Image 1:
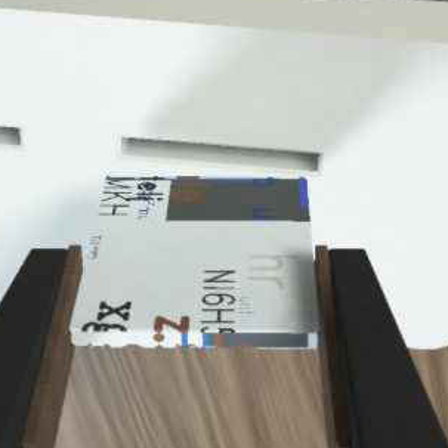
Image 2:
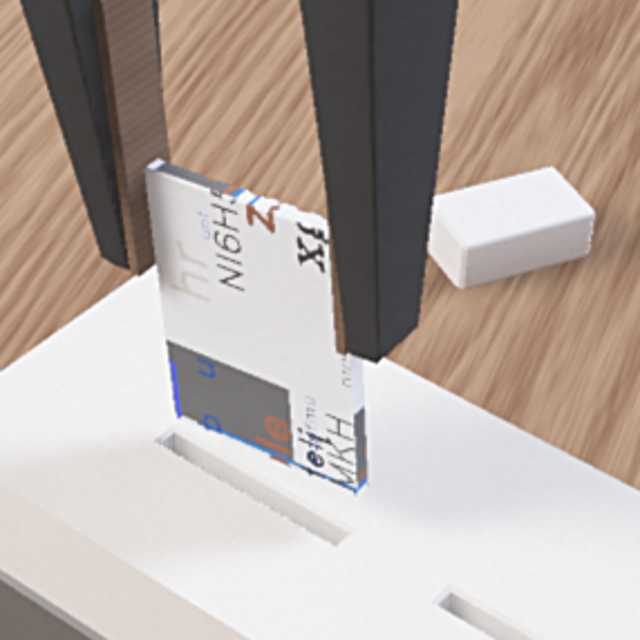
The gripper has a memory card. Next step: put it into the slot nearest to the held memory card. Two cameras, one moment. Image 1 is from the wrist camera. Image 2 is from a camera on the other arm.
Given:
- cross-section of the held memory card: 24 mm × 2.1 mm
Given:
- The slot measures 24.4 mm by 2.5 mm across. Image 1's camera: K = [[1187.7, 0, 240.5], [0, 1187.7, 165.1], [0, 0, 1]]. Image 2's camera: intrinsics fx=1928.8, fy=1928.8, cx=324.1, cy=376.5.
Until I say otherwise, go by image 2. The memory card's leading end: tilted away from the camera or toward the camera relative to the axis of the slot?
Toward

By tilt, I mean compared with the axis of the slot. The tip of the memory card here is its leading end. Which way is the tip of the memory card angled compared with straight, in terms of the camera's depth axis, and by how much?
Toward the camera, 3°

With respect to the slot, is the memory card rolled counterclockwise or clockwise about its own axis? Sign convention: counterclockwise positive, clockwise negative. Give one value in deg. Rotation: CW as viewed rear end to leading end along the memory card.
2

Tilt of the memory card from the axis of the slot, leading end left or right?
Right

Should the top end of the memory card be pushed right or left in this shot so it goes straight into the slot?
Right.

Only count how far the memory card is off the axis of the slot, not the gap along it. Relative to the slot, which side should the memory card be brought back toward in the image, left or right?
Left

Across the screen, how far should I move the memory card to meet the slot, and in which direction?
1.7 mm to the left

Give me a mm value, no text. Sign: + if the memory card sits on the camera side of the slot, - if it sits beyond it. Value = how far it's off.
-0.7
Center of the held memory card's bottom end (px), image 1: [206, 183]
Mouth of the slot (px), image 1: [218, 155]
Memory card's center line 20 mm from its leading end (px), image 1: [199, 272]
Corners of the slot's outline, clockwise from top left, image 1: [120, 138], [319, 155], [317, 173], [120, 156]
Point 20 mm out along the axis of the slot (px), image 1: [195, 238]
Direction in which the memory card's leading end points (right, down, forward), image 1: [0.01, -0.46, 0.89]
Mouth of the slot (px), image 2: [252, 484]
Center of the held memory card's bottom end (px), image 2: [269, 451]
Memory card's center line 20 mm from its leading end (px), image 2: [256, 298]
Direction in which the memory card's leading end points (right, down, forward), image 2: [0.05, 0.79, 0.62]
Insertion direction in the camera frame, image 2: [-0.03, 0.75, 0.66]
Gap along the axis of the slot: 4.2 mm
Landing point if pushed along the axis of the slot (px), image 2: [269, 479]
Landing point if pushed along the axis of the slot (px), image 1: [211, 167]
